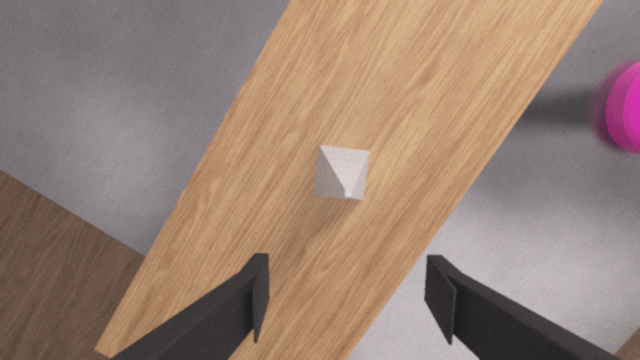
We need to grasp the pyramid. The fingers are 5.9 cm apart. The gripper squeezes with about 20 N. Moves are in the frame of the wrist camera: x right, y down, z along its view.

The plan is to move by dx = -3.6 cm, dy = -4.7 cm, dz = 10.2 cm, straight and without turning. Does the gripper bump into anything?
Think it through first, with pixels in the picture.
Path of the gripper's tip: (347, 276) to (280, 164)
Height above the table: 20.9 cm to 10.0 cm
Nothing is in the way.
Answer: No.
